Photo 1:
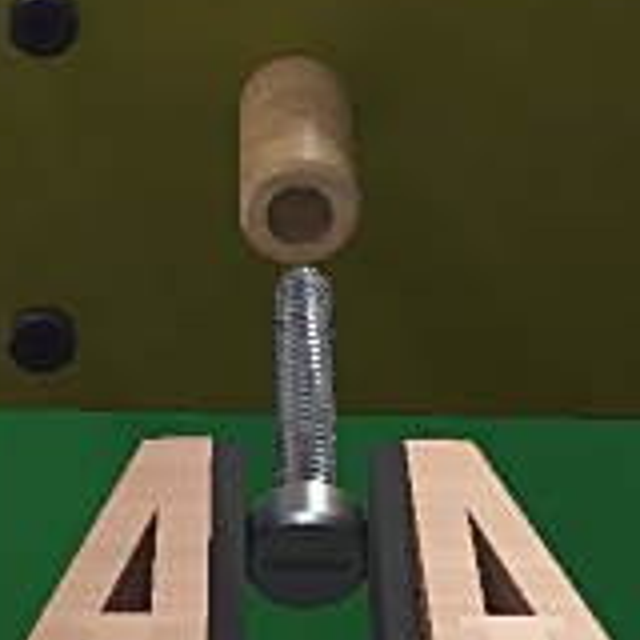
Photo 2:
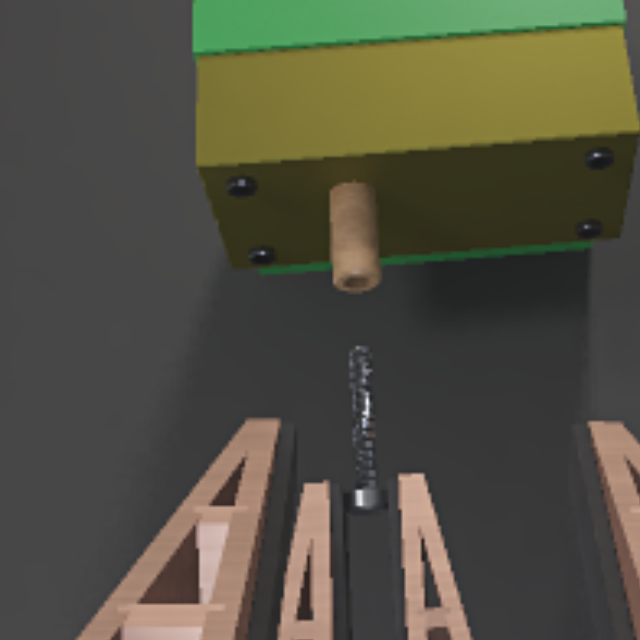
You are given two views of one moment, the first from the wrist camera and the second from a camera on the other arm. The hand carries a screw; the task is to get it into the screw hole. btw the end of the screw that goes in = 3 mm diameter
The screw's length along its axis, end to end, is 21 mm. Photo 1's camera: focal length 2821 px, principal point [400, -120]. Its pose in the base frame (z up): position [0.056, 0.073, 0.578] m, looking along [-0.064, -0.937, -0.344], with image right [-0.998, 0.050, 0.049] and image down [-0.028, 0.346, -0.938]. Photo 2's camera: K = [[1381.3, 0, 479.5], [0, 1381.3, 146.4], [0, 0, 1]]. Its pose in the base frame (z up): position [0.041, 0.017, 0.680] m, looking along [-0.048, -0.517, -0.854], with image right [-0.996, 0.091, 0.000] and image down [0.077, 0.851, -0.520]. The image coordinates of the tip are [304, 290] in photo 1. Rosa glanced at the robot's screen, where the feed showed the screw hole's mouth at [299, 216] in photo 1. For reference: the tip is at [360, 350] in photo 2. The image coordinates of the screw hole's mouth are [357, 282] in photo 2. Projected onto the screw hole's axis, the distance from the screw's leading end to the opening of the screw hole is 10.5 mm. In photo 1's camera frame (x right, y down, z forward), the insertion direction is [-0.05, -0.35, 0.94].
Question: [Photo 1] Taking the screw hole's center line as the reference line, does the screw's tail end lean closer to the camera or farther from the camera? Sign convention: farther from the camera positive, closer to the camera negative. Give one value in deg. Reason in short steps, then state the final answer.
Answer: If it were straight, the screw would be seen about 29° from end-on
It's seen about 35° from end-on
Its tail end leans 35 - 29 = 6° farther from the camera, so its tip points closer to the camera
So: 6
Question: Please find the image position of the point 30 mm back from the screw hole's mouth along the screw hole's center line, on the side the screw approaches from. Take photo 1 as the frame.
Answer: [310, 516]
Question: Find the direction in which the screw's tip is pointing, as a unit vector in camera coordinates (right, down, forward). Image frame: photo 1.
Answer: [-0.04, -0.45, 0.89]
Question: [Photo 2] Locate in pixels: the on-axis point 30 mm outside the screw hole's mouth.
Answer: [367, 494]
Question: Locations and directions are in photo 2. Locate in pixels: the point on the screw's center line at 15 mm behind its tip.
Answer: [365, 462]
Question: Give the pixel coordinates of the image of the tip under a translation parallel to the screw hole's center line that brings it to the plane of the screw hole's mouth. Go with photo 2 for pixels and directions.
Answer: [356, 279]
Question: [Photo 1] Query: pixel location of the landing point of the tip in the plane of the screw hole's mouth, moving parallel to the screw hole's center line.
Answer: [300, 198]
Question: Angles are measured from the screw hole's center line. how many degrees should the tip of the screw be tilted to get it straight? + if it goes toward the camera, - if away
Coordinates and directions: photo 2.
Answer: -7°
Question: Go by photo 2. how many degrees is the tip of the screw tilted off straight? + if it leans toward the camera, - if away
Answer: +7°
